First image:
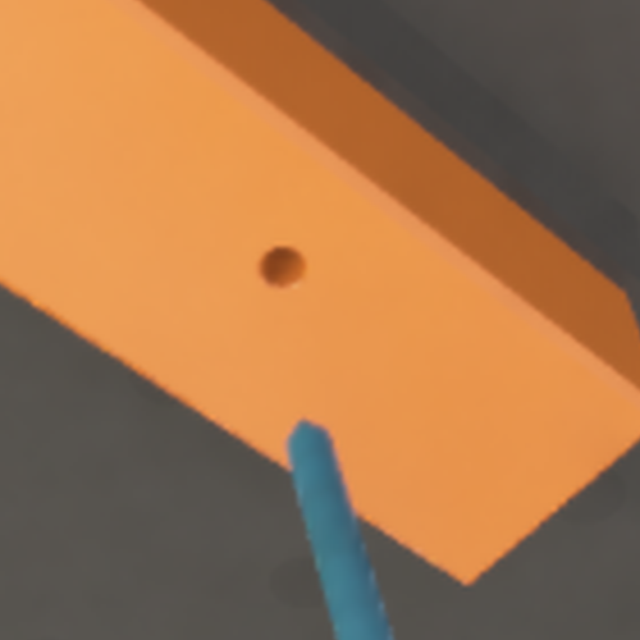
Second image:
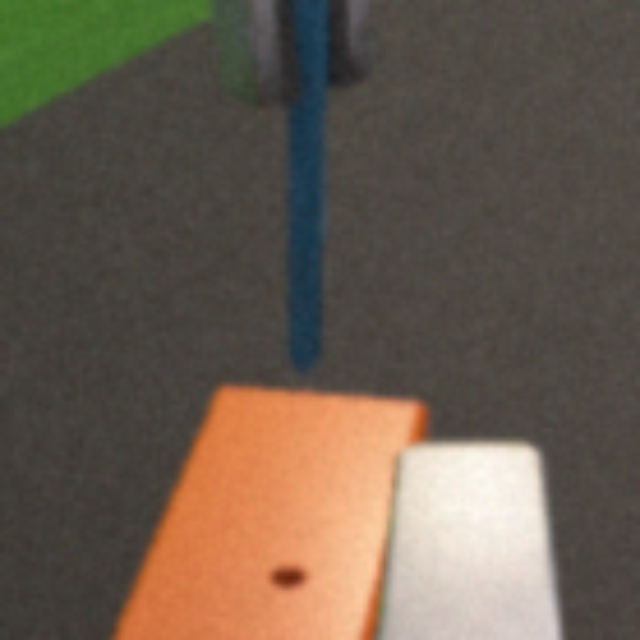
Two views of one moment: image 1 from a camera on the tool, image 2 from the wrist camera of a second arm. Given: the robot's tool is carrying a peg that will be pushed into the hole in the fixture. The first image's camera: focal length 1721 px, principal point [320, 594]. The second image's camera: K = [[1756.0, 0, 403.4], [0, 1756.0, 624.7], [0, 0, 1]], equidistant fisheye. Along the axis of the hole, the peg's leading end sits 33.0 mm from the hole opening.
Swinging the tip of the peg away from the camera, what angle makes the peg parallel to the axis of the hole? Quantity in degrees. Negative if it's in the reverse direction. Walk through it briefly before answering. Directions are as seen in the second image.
Tip at [304, 371]
50 mm back along its center line: [307, 33]
If it were straight, that would be at [302, 10]
The difference has a component of 18.7 px toward the camera
At about 2.68 px/mm, that's 18.7 / 2.68 = 7.0 mm
Its tail end leans asin(7.0 / 50) = 8° that way, so its tip points away from the camera
Answer: -8

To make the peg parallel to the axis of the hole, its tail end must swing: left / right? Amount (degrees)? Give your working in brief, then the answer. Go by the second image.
Tip at [304, 371]
50 mm back along its center line: [307, 33]
If it were straight, that would be at [302, 10]
The difference has a component of 4.2 px right
At about 8.56 px/mm, that's 4.2 / 8.56 = 0.5 mm
Its tail end leans asin(0.5 / 50) = 1° that way, so its tip points left
Answer: Left, 1°

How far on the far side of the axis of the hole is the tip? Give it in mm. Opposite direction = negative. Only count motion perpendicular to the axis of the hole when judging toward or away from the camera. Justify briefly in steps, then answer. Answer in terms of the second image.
The second image: tip at [304, 371], hole at [288, 576]
The first image: tip at [303, 424], hole at [282, 268]
Let g be the gap along the axis, d the offset away from the second image's camera, and s the offset to the right in the second image
s ≈ 2.6 mm
In the second image it looks 27.1 mm out along the axis: 0.8 g + 0.6 d = 27.1
In the first image it looks 14.7 mm out along the axis: 0.52 g - 0.48 d - 0.71 s = 14.7
Solving: g = 33.0 mm, d = 1.2 mm
Answer: 1.2

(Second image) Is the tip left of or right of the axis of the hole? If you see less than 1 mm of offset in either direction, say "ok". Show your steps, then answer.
Tip at [304, 371], hole at [288, 576]
Gap along the axis ≈ 33.0 mm
Pushed straight in, it lands at [306, 571]
Its miss has a component of 18.2 px right
Scale that way ≈ 7.01 px/mm
Offset = 18.2 / 7.01 = 2.6 mm
Answer: Right
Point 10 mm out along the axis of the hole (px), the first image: [287, 317]
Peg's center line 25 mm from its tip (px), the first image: [356, 610]
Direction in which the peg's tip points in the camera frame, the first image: [-0.19, -0.70, 0.69]
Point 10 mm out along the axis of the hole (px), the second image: [287, 519]
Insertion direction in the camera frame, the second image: [-0.02, 0.79, 0.62]
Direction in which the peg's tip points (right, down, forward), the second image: [-0.04, 0.69, 0.72]
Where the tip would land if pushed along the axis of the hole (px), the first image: [285, 246]

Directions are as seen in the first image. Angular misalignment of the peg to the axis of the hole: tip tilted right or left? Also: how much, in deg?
Left, 7°

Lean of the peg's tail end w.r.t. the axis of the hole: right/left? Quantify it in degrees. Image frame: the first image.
Right, 7°

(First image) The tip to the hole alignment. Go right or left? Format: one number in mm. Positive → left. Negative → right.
0.6
